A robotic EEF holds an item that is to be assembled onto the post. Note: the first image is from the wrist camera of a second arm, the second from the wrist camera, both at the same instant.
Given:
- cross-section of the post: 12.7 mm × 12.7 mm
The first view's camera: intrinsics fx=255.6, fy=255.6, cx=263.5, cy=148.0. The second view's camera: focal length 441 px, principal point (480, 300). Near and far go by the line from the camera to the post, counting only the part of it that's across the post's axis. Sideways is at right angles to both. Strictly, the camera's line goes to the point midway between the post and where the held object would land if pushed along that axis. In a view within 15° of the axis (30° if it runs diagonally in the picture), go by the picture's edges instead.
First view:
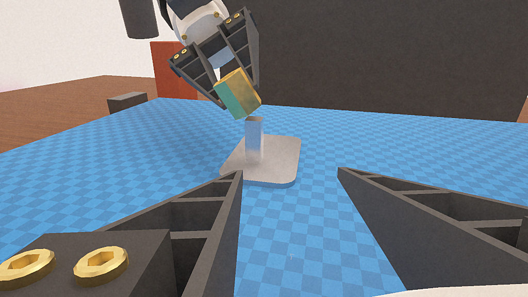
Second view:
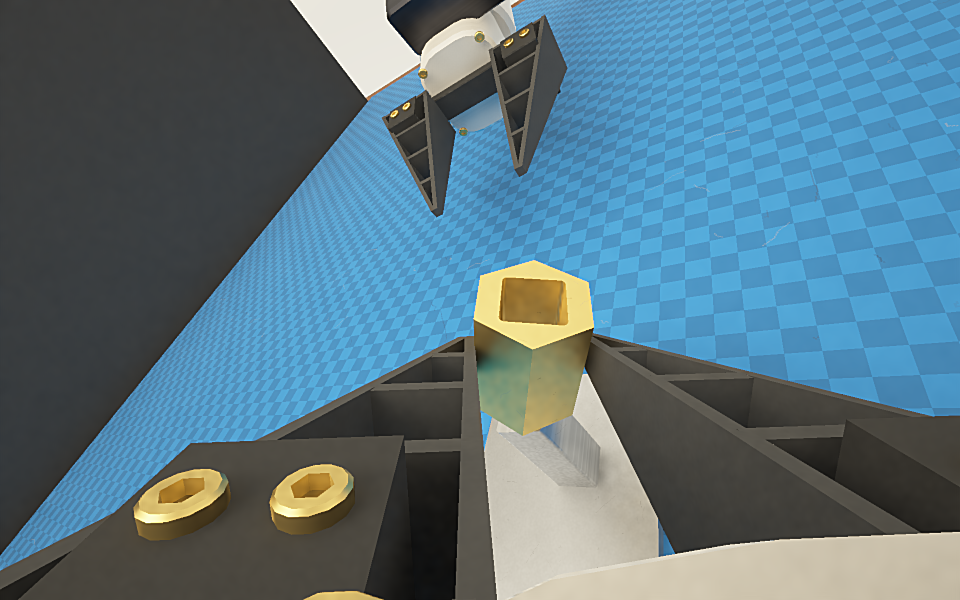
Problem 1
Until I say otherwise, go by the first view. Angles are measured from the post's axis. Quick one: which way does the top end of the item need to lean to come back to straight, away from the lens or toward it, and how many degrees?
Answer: Away from the lens, 2.3°
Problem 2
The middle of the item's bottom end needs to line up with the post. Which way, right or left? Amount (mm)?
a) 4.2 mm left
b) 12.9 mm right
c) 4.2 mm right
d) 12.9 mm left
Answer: c
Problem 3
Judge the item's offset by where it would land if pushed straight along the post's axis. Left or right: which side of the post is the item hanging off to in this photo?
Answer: left
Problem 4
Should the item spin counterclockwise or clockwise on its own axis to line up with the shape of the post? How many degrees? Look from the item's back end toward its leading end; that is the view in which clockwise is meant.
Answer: 10.4° clockwise
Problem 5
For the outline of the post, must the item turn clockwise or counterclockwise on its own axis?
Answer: Clockwise
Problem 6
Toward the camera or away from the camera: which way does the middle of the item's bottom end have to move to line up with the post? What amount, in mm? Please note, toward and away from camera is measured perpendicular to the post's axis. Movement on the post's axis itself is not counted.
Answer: 0.6 mm away
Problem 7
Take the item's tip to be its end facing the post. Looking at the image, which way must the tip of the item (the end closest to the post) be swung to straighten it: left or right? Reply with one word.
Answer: left
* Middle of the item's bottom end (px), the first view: (248, 110)
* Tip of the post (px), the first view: (254, 118)
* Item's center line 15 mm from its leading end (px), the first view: (237, 93)
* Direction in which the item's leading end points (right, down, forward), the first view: [0.51, 0.76, 0.40]
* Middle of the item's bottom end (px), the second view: (524, 388)
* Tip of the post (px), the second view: (522, 408)
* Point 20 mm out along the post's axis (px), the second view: (480, 366)
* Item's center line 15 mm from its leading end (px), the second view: (528, 347)
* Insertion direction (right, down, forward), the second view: [0.53, 0.62, 0.58]
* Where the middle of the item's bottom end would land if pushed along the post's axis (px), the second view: (536, 402)
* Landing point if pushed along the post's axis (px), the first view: (248, 118)
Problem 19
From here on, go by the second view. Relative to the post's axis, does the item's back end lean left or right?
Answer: Right
